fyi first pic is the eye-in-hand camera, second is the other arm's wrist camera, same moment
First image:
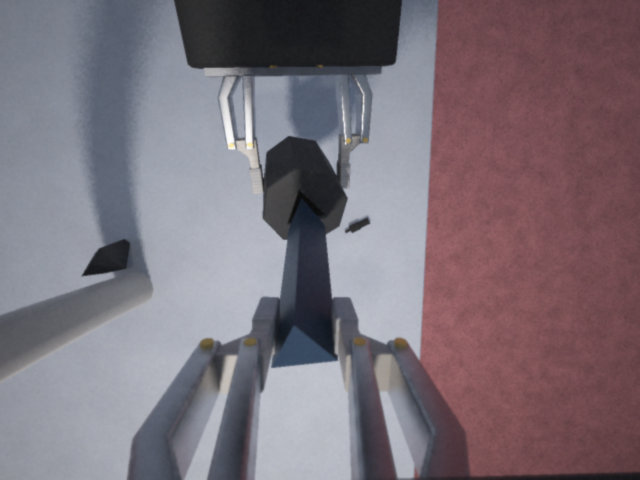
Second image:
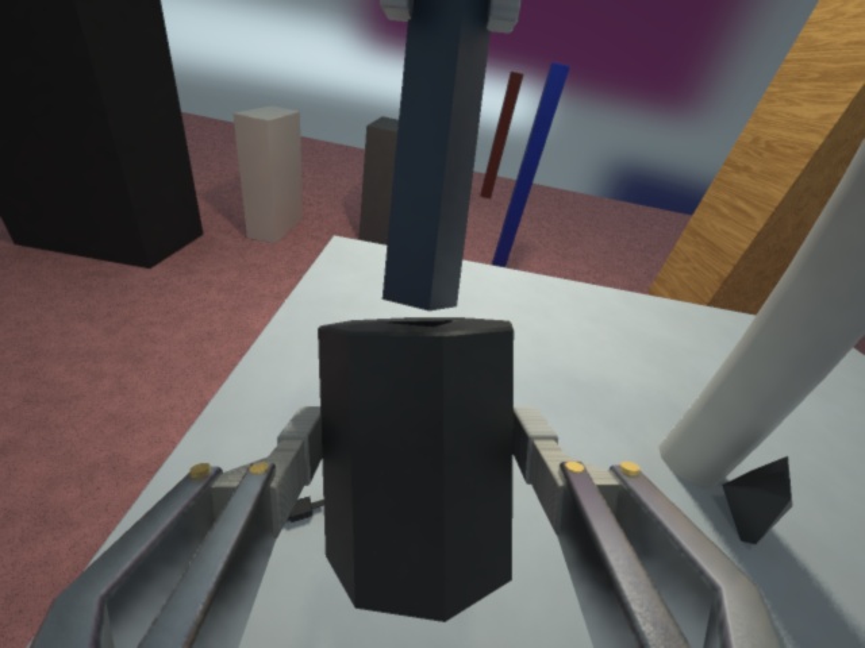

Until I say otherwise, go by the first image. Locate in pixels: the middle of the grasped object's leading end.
[305, 218]
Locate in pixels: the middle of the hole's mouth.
[304, 210]
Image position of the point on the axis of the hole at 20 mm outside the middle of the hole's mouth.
[306, 223]
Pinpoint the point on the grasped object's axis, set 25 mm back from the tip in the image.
[304, 233]
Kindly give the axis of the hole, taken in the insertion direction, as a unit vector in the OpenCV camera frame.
[-0.15, -0.58, 0.80]
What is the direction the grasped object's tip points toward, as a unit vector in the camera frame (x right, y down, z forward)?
[-0.03, -0.54, 0.84]
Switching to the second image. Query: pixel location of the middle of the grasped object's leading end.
[422, 305]
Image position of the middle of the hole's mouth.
[422, 322]
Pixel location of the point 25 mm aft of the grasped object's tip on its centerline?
[429, 239]
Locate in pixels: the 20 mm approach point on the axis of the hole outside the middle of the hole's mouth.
[422, 269]
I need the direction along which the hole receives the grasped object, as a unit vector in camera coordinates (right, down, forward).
[0.01, 1.00, 0.08]
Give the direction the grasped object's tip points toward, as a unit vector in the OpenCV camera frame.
[-0.11, 0.98, 0.14]
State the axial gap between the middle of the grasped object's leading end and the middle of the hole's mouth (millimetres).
6
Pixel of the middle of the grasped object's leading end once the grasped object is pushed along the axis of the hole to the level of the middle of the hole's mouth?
[422, 321]
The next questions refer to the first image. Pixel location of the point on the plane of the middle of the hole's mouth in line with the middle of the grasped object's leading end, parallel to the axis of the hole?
[304, 214]
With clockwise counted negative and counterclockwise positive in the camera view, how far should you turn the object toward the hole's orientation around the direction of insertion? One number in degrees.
+3.1°
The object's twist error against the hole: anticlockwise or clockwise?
The twist error is clockwise.
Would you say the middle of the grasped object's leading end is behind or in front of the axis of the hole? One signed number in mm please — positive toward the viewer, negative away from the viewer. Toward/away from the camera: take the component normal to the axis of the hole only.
-4
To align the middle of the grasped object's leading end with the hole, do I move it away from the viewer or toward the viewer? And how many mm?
4 mm toward
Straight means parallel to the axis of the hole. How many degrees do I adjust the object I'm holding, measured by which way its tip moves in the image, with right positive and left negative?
-6.2°
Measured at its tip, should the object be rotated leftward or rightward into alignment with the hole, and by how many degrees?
Leftward, 6.2°
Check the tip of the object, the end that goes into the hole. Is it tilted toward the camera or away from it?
Away from it
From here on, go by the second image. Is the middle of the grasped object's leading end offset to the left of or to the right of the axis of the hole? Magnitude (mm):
0 mm
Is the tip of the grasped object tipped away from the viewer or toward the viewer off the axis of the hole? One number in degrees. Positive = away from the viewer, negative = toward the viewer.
3.8
